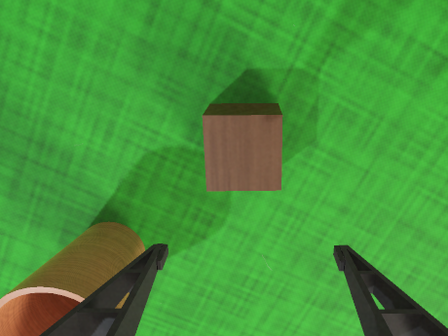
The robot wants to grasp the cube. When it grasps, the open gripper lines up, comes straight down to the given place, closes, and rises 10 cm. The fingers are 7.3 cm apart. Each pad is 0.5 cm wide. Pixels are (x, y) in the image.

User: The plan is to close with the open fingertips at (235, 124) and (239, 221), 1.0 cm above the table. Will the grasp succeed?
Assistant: No.
